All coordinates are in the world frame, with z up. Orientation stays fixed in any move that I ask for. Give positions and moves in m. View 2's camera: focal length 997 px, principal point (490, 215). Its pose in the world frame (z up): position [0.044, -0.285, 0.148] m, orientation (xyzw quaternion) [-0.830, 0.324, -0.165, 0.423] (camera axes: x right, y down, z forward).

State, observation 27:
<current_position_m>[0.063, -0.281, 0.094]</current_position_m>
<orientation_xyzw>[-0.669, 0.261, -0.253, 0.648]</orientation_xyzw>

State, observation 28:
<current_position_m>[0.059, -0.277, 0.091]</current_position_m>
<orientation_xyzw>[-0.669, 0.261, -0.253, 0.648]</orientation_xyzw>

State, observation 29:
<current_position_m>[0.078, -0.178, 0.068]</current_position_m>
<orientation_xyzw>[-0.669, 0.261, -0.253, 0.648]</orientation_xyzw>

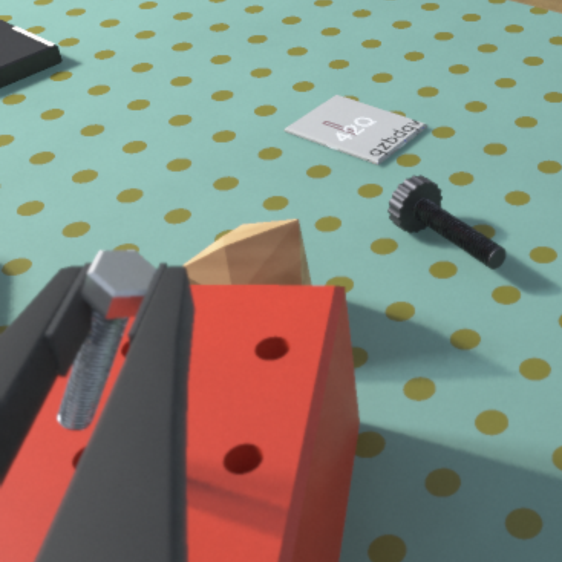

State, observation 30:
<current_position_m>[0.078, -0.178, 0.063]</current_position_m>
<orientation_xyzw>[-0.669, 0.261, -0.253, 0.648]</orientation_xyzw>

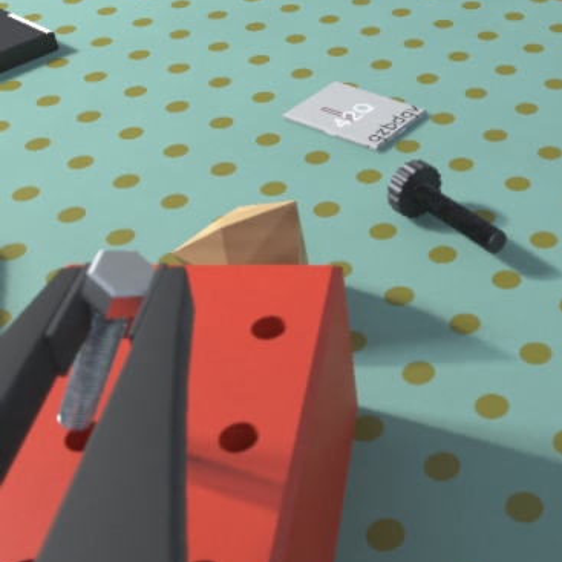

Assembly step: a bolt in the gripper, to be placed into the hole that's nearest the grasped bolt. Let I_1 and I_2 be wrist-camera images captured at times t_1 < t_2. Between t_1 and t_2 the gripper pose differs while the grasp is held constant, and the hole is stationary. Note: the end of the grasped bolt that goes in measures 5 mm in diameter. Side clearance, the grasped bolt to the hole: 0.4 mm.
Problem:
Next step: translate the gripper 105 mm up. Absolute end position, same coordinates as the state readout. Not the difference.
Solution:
[0.078, -0.178, 0.168]
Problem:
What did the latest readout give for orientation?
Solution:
[-0.669, 0.261, -0.253, 0.648]
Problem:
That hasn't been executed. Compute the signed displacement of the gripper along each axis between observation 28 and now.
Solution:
[0.019, 0.099, -0.028]
